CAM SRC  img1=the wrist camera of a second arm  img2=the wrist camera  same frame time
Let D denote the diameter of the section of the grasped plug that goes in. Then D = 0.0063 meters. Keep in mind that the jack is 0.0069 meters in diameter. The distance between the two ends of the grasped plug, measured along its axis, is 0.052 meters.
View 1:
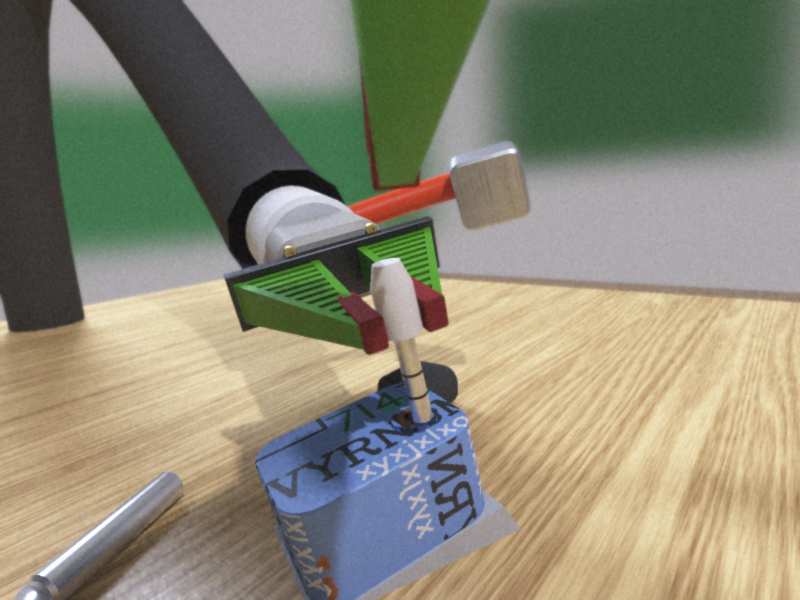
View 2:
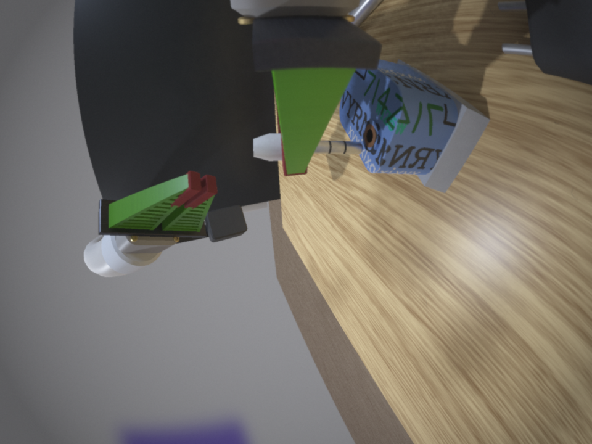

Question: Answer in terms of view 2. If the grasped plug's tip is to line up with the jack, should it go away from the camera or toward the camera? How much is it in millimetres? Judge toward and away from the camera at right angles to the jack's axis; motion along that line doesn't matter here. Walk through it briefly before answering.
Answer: View 2: tip at (360, 148), jack at (369, 135)
View 1: tip at (423, 419), jack at (414, 415)
Let g be the gap along the axis, d the offset away from view 2's camera, and s the offset downward in view 2
s ≈ 6.3 mm
In view 2 it looks 4.1 mm out along the axis: 0.89 g + 0.46 d - 0.01 s = 4.1
In view 1 it looks -2.1 mm out along the axis: 0.87 g - 0.42 d - 0.28 s = -2.1
Solving: g = 2.1 mm, d = 5.1 mm
Answer: Toward, 5.1 mm

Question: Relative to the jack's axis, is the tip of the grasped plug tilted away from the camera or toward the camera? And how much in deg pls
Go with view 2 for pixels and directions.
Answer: 0°

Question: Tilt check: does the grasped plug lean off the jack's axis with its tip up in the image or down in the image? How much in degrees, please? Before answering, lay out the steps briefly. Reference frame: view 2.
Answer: Tip at (360, 148)
50 mm back along its center line: (257, 147)
If it were straight, that would be at (257, 147)
The difference has a component of 0.0 px down in the image
At about 2.19 px/mm, that's 0.0 / 2.19 = 0.0 mm
Its back end leans asin(0.0 / 50) = 0° that way
Answer: 0°
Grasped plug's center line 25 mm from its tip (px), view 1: (406, 347)
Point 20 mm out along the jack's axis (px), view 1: (400, 360)
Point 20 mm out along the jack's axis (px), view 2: (330, 133)
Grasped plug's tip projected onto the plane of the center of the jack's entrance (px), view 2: (364, 148)
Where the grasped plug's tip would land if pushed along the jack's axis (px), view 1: (424, 425)

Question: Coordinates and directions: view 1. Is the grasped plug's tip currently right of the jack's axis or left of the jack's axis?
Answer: Right

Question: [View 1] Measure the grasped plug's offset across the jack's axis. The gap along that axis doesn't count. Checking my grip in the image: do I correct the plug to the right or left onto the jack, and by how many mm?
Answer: Left, 2.5 mm
